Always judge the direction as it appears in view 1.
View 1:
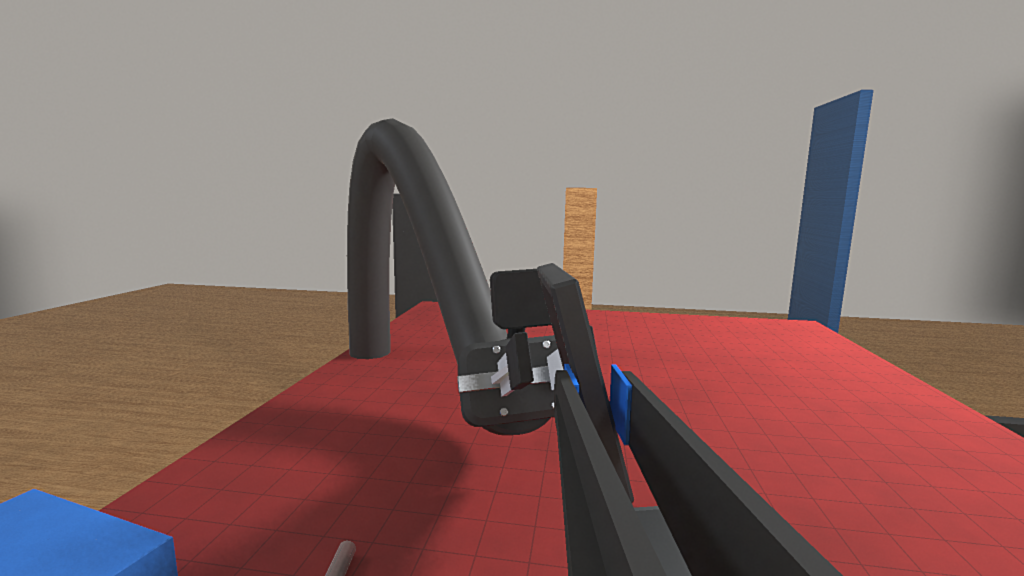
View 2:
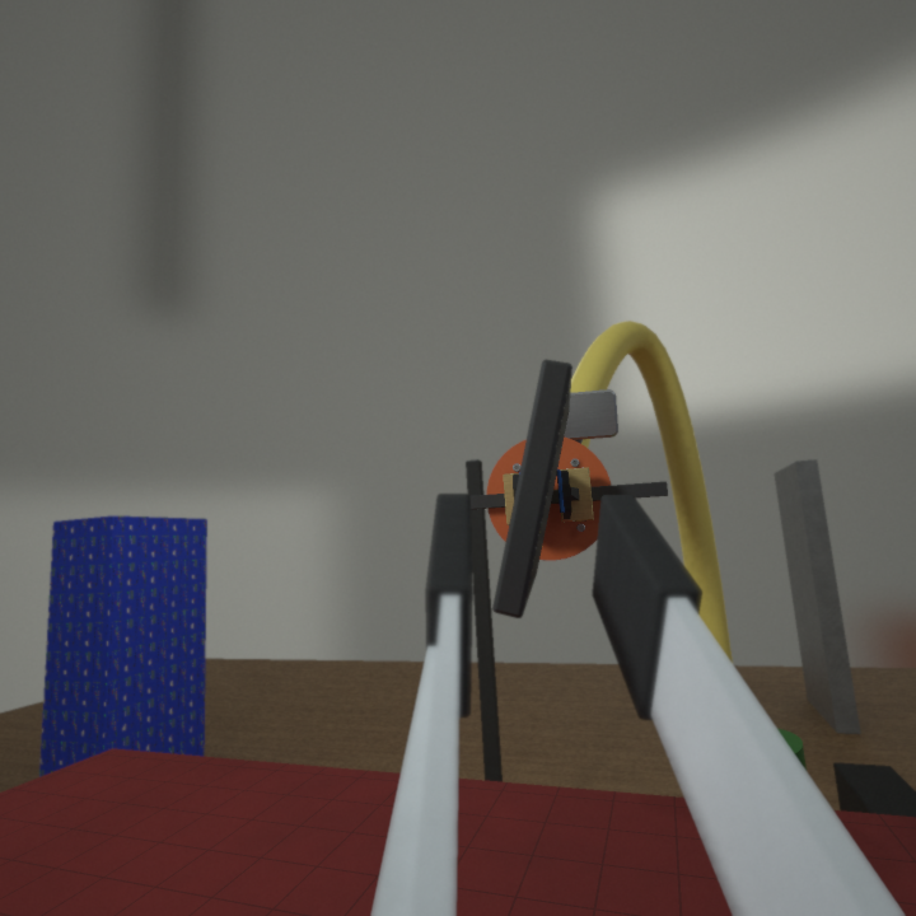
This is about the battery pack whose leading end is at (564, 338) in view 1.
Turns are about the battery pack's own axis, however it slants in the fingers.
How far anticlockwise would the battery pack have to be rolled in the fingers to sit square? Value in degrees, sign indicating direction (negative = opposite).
-16
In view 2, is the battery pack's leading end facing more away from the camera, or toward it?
toward
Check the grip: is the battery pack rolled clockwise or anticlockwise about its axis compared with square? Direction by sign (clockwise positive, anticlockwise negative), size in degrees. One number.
-16
